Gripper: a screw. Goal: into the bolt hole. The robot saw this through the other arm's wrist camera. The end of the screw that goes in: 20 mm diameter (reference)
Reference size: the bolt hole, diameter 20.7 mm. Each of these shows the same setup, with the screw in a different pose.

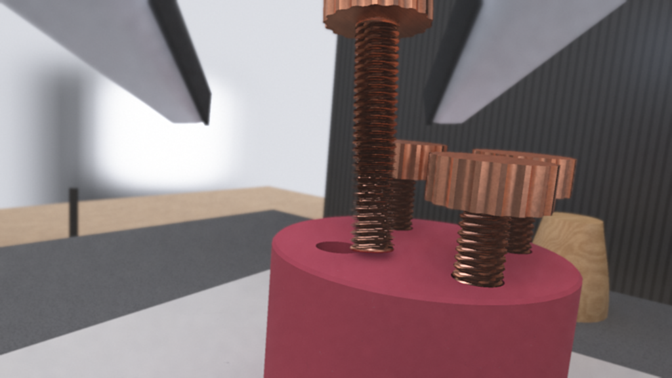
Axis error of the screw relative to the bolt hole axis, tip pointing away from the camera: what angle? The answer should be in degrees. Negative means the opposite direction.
-8.7
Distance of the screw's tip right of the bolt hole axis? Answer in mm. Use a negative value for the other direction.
15.1
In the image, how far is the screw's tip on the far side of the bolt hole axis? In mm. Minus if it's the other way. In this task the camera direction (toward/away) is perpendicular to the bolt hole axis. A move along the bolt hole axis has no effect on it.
-7.5
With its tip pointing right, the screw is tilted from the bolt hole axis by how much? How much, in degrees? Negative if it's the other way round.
3.6
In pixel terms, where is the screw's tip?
[372, 250]
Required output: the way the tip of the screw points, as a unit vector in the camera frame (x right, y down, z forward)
[-0.02, 1.00, 0.00]
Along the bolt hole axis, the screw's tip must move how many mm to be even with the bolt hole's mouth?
1.9 mm

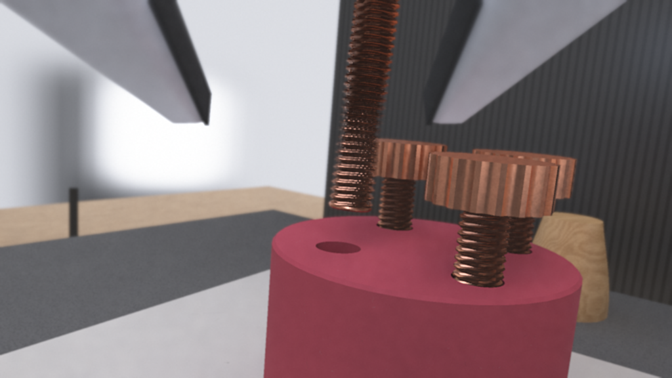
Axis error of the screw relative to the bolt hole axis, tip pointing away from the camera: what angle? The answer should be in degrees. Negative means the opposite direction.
-1.6
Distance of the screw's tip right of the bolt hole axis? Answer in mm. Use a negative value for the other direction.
3.8
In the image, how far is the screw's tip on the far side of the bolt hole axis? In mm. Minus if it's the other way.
-1.2
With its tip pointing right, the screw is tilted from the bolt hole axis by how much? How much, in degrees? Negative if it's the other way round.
-2.7
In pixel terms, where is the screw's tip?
[350, 208]
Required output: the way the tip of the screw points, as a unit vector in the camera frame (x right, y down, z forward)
[-0.13, 0.98, 0.12]
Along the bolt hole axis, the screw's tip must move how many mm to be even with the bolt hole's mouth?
18.6 mm

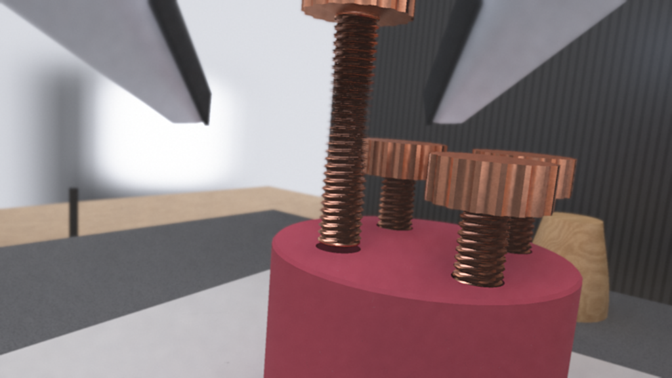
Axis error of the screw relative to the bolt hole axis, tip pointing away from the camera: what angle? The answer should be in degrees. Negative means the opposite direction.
-0.1
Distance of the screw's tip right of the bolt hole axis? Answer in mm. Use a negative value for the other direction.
0.2
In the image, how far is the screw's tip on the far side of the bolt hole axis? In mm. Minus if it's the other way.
0.1
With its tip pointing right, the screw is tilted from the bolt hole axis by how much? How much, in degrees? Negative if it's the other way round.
0.0
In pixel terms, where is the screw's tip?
[339, 242]
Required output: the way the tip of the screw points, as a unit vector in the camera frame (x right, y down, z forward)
[-0.08, 0.99, 0.15]
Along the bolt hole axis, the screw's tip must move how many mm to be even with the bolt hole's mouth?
2.3 mm

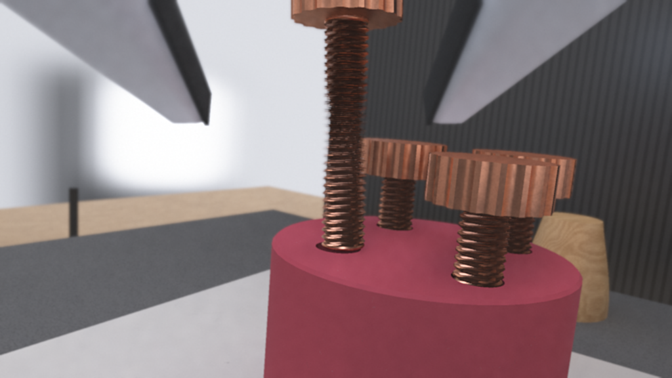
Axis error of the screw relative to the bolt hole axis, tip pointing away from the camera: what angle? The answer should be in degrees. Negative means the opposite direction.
-1.8
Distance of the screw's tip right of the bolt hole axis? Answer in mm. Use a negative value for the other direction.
2.2
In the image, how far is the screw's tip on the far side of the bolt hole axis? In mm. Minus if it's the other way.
-0.8
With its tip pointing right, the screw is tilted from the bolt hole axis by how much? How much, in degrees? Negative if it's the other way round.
3.8
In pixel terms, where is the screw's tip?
[343, 246]
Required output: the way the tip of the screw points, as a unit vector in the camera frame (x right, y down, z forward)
[-0.01, 0.99, 0.12]
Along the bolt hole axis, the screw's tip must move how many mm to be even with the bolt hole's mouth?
0.8 mm

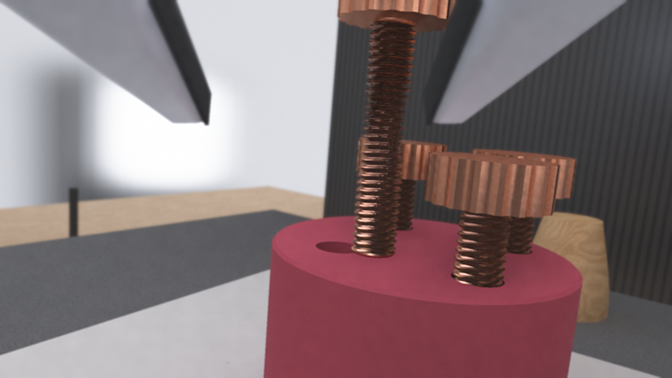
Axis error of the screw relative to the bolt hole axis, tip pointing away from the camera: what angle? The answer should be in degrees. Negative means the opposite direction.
0.0
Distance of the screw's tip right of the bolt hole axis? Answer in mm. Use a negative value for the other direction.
15.7
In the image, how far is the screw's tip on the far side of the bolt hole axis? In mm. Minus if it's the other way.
-3.7
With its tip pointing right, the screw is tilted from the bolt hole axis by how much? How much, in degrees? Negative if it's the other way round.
0.0
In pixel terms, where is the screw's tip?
[372, 252]
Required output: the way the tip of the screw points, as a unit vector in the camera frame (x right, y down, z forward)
[-0.08, 0.99, 0.15]
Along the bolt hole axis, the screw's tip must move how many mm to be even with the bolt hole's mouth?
0.2 mm

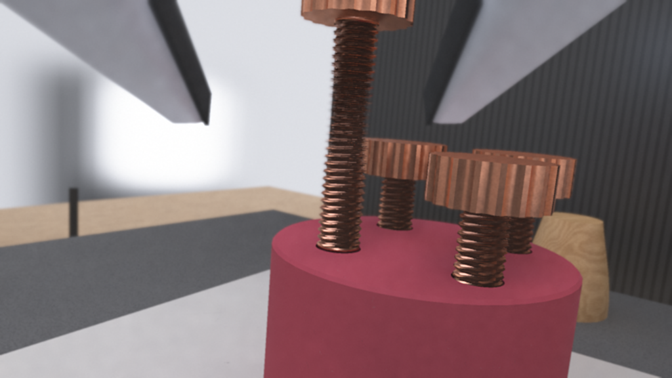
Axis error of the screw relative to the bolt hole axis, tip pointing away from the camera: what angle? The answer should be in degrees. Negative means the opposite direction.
0.0
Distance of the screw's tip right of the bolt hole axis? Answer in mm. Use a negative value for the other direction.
0.0
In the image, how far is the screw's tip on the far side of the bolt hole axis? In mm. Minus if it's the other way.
0.0
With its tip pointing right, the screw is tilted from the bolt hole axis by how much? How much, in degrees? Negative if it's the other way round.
0.0
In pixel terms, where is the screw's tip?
[338, 246]
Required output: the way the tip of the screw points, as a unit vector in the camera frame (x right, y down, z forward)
[-0.08, 0.99, 0.15]
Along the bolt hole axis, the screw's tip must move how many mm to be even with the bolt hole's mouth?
0.1 mm

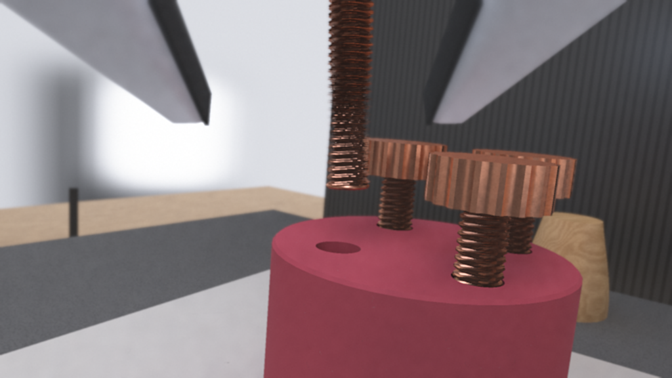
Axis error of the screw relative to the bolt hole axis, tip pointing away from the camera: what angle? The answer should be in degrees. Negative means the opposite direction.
-0.9
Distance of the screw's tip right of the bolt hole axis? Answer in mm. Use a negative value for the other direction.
2.0
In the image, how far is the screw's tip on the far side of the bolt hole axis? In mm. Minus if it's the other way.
0.1
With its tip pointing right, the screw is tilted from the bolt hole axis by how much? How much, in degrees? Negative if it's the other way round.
3.7
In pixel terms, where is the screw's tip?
[347, 187]
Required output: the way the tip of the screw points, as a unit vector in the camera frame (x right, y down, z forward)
[-0.02, 0.99, 0.13]
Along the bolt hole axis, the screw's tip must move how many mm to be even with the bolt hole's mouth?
27.7 mm

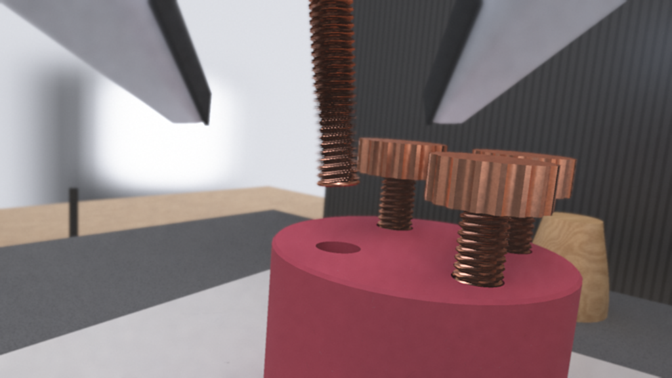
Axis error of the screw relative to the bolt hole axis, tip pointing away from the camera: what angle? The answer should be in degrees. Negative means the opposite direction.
-1.8
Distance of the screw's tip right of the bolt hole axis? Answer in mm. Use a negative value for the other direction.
-2.4
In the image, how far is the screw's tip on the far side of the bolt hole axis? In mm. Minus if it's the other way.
0.6
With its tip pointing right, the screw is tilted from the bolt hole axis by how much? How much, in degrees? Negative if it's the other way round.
6.9
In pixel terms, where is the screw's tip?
[338, 184]
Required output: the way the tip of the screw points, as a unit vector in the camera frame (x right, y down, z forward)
[0.04, 0.99, 0.12]
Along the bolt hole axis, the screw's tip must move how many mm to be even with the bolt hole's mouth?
28.5 mm
